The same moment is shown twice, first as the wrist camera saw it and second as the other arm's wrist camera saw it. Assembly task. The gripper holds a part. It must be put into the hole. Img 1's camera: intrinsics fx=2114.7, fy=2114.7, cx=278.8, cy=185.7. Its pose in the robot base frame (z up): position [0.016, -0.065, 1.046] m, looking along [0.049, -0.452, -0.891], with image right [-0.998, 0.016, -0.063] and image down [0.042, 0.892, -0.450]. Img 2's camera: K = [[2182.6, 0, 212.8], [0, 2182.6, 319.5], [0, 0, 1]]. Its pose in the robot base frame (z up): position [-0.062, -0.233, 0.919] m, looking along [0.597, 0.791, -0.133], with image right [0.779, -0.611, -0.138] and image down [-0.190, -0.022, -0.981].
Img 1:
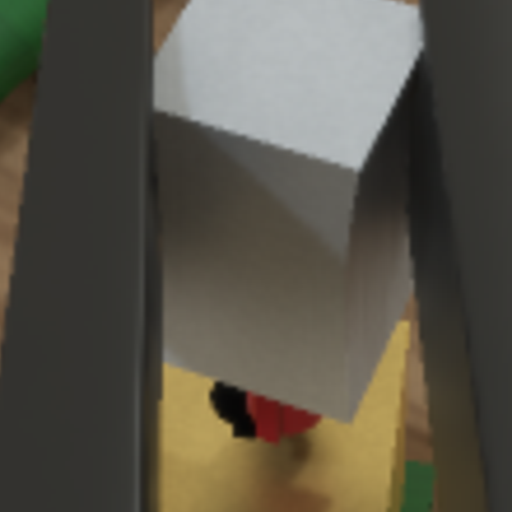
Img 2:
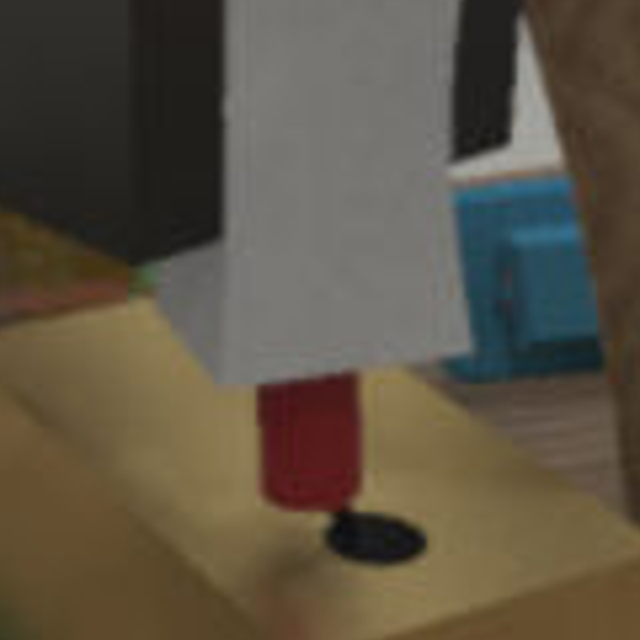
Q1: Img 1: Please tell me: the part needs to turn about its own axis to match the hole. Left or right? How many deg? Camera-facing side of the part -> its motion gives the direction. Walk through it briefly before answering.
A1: Across its tip, its midline runs from [250, 389] to [326, 414]
Matched to the hole, that would run from [247, 397] to [328, 406]
So it's rolled about 15° left
Answer: 15° right
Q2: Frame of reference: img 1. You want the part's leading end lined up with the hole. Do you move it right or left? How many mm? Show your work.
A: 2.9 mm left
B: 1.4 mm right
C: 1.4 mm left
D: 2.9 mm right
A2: Tip at [288, 401], hole at [251, 396]
Gap along the axis ≈ 3.0 mm
Pushed straight in, it lands at [288, 425]
Its miss has a component of 35.6 px right
Scale that way ≈ 12.3 px/mm
Offset = 35.6 / 12.3 = 2.9 mm
Answer: A
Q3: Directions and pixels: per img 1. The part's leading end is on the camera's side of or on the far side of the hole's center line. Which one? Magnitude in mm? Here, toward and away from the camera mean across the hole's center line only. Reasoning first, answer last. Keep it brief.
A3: Img 1: tip at [288, 401], hole at [251, 396]
Img 2: tip at [310, 491], hole at [374, 538]
Let g be the gap along the axis, d the offset away from img 1's camera, and s the offset to the right in img 1
s ≈ 2.9 mm
In img 1 it looks -0.6 mm out along the axis: 0.66 g + 0.75 d - 0.01 s = -0.6
In img 2 it looks 2.6 mm out along the axis: 0.86 g - 0.34 d - 0.37 s = 2.6
Solving: g = 2.9 mm, d = -3.4 mm
Answer: 3.4 mm to the camera's side
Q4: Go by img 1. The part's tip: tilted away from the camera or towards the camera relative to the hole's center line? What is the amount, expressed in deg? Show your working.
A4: If it were straight, the part would be seen about 41° from end-on
It's seen about 35° from end-on
Its back end leans 41 - 35 = 6° towards the camera, so its tip points away from the camera
Answer: 6° away
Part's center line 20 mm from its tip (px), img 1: [287, 242]
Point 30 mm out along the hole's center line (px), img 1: [240, 122]
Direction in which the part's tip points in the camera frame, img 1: [0.01, 0.65, 0.76]
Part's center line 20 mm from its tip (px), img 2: [305, 195]
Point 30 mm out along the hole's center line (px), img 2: [412, 98]
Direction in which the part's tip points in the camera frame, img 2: [0.03, 0.93, 0.36]
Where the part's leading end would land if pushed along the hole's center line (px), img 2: [307, 531]
